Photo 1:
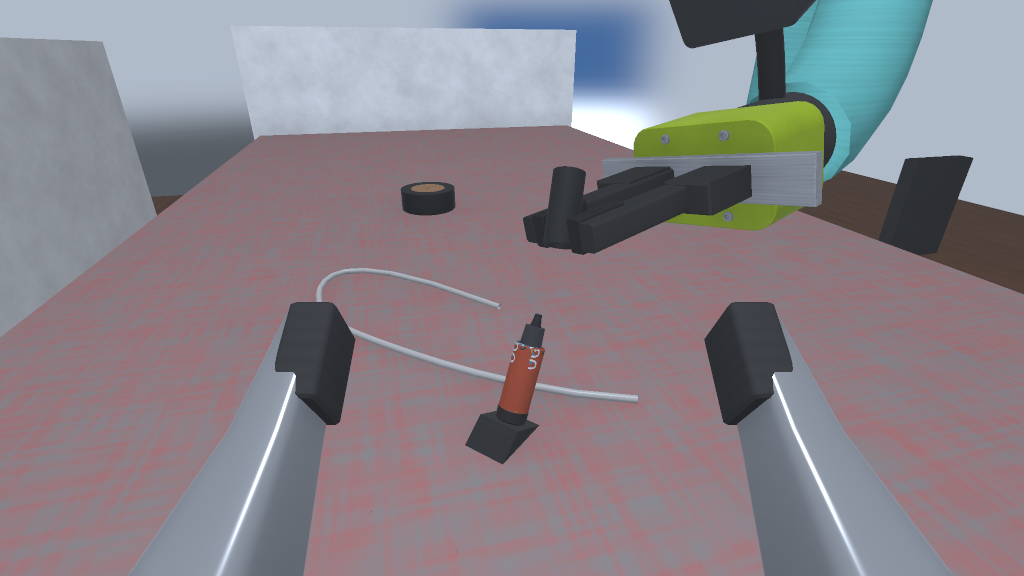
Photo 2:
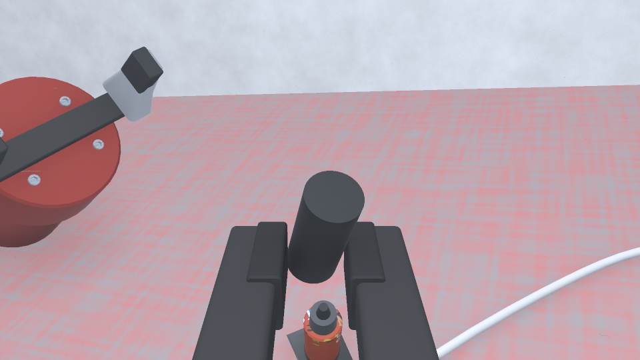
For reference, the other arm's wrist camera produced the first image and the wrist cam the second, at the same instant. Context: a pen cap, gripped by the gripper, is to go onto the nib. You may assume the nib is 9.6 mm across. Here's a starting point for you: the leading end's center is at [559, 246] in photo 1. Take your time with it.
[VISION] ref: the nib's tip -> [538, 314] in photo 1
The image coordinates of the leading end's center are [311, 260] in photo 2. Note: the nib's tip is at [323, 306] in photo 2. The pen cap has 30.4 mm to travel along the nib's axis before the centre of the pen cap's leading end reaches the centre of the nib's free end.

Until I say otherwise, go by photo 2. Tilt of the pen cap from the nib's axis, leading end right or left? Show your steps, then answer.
Leading end at [311, 260]
30 mm back along its center line: [332, 201]
If it were straight, that would be at [310, 203]
The difference has a component of 21.6 px right
At about 4.37 px/mm, that's 21.6 / 4.37 = 4.9 mm
Its back end leans asin(4.9 / 30) = 9° that way, so its leading end points left
Final answer: Left
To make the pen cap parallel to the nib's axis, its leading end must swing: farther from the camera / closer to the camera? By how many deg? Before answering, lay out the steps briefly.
Leading end at [311, 260]
30 mm back along its center line: [332, 201]
If it were straight, that would be at [310, 203]
The difference has a component of 3.0 px farther from the camera
At about 3.73 px/mm, that's 3.0 / 3.73 = 0.8 mm
Its back end leans asin(0.8 / 30) = 2° that way, so its leading end points closer to the camera
Final answer: Farther, 2°
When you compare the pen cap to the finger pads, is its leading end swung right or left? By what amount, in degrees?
Left, 10°
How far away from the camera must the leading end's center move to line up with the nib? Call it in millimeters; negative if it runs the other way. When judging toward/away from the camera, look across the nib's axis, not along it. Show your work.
Photo 2: leading end at [311, 260], nib at [323, 306]
Photo 1: leading end at [559, 246], nib at [538, 314]
Let g be the gap along the axis, d the offset away from photo 2's camera, and s the offset to the right in photo 2
s ≈ -3.7 mm
In photo 2 it looks 12.3 mm out along the axis: 0.35 g + 0.94 d + 0.03 s = 12.3
In photo 1 it looks 30.0 mm out along the axis: 1.0 g - 0.05 d + 0.06 s = 30.0
Solving: g = 30.3 mm, d = 1.9 mm
Final answer: -1.9
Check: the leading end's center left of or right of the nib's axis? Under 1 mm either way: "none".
Left
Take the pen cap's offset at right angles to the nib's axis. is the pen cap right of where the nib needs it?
no
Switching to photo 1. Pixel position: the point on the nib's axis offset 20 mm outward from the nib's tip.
[550, 269]
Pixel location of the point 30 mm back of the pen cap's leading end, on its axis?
[568, 177]
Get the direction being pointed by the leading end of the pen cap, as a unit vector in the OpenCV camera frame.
[-0.14, 0.99, -0.08]
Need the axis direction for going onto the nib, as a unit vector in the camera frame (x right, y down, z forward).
[-0.26, 0.97, 0.04]
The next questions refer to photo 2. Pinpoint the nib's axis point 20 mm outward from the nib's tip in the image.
[324, 281]
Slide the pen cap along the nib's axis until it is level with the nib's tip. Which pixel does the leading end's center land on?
[312, 301]
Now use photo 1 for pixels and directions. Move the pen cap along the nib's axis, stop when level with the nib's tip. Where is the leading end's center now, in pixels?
[540, 315]
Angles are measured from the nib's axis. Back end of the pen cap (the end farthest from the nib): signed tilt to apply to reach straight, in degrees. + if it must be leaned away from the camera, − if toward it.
-6°
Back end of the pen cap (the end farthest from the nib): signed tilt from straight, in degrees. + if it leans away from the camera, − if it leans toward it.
6°
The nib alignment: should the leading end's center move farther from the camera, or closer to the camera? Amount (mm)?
Farther, 4.0 mm
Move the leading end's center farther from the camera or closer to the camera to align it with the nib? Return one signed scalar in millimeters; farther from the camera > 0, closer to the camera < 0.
4.0
